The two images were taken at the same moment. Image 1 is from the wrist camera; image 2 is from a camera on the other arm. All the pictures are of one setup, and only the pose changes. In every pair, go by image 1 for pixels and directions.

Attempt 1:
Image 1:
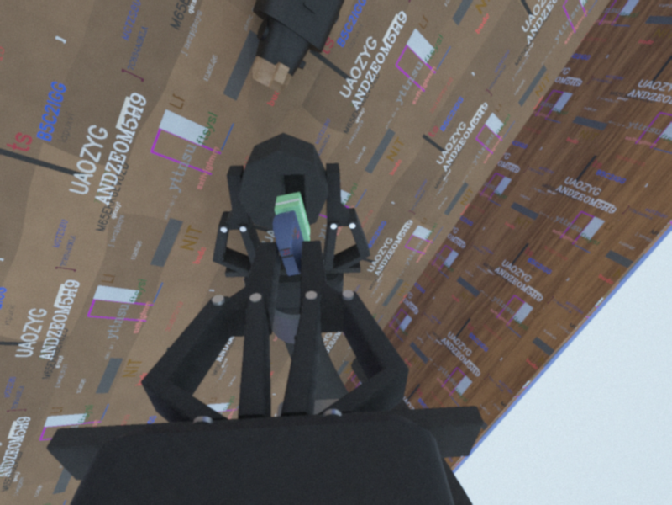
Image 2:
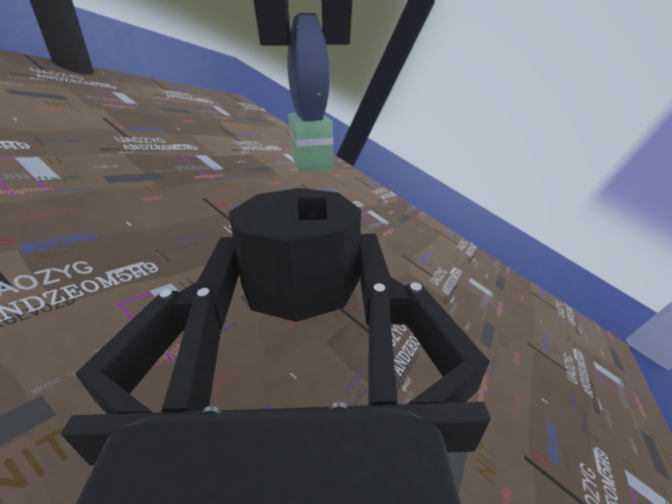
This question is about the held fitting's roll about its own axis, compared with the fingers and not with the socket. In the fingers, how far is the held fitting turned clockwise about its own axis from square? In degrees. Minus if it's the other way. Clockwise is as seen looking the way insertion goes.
-11.1
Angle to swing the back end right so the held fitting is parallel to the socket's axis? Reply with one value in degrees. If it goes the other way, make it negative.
0.0

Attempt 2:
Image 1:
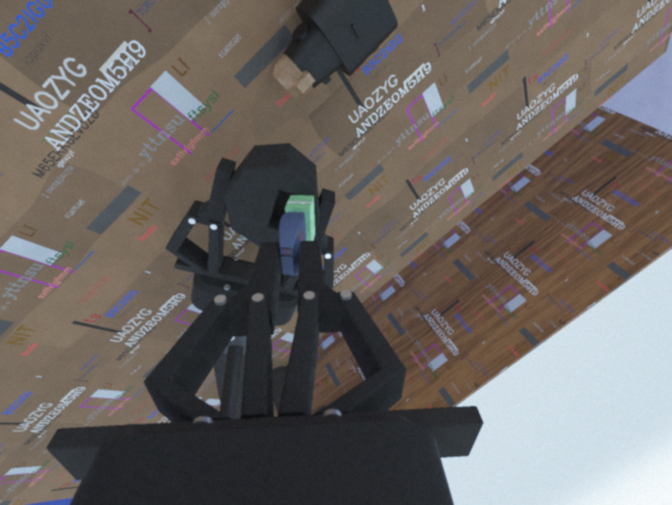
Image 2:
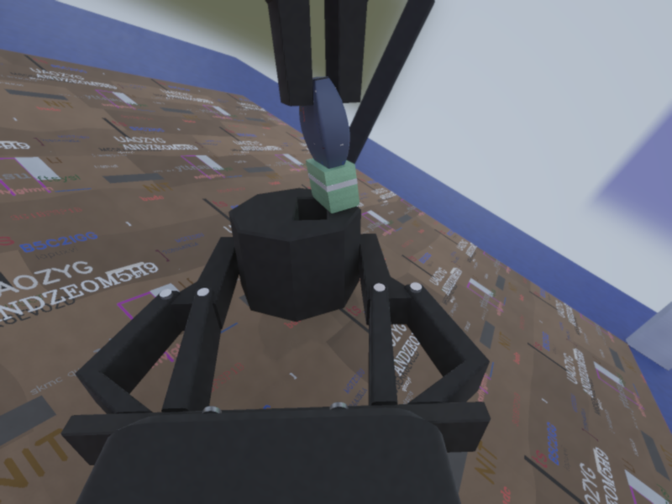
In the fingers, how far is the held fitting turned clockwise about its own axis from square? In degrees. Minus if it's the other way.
0.2
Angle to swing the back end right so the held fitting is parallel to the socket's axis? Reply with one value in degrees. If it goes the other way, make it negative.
7.8

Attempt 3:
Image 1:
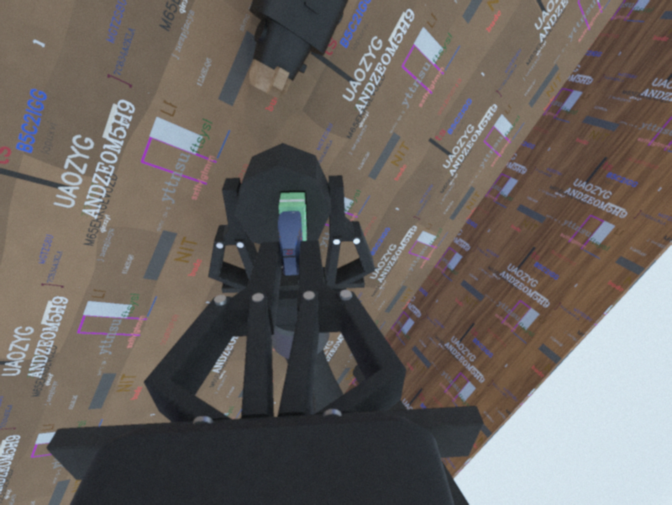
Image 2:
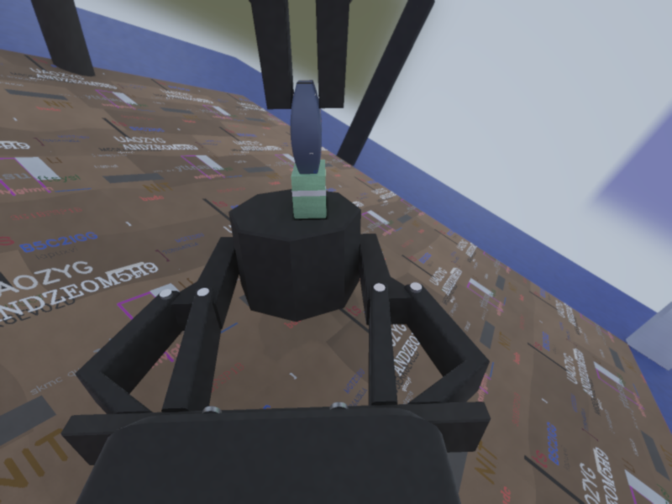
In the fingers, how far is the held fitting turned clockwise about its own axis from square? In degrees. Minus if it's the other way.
0.0
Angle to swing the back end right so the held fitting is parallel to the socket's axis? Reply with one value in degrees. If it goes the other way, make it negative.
0.0
